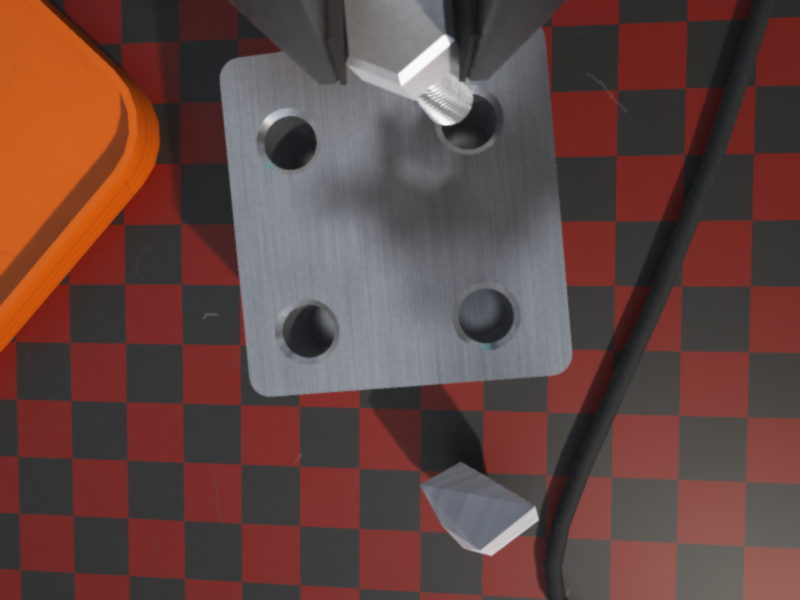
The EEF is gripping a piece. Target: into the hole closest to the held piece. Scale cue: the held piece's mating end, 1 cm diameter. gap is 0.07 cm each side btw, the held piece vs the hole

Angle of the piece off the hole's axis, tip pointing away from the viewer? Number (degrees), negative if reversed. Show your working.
Tip at [449, 101]
30 mm back along its center line: [410, 41]
If it were straight, that would be at [447, 36]
The difference has a component of 3.5 px toward the viewer
At about 6.85 px/mm, that's 3.5 / 6.85 = 0.5 mm
Its top leans asin(0.5 / 30) = 1° that way, so its tip points away from the viewer
Final answer: +1

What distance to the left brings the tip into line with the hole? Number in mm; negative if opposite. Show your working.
Tip at [449, 101], hole at [468, 119]
Gap along the axis ≈ 1.0 mm
Pushed straight in, it lands at [449, 102]
Its miss has a component of 20.2 px to the left
Scale that way ≈ 4.97 px/mm
Offset = 20.2 / 4.97 = 4.1 mm
Final answer: -4.1

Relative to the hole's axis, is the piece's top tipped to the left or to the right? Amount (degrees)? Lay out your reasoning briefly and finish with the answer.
Tip at [449, 101]
30 mm back along its center line: [410, 41]
If it were straight, that would be at [447, 36]
The difference has a component of 37.4 px to the left
At about 6.74 px/mm, that's 37.4 / 6.74 = 5.5 mm
Its top leans asin(5.5 / 30) = 11° that way, so its tip points to the right
Final answer: Left, 11 deg

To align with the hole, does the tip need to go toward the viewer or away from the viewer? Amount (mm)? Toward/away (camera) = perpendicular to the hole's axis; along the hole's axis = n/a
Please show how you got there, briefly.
Tip at [449, 101], hole at [468, 119]
Gap along the axis ≈ 1.0 mm
Pushed straight in, it lands at [449, 102]
Its miss has a component of 17.1 px away from the viewer
Scale that way ≈ 5.0 px/mm
Offset = 17.1 / 5.0 = 3.4 mm
Final answer: Toward, 3.4 mm
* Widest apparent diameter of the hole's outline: 57 px
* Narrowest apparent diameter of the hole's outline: 55 px
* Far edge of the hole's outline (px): [469, 91]
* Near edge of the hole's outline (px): [468, 148]
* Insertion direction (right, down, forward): [0.09, -0.03, 0.99]
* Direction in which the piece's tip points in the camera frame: [0.28, -0.04, 0.96]
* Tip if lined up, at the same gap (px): [469, 118]
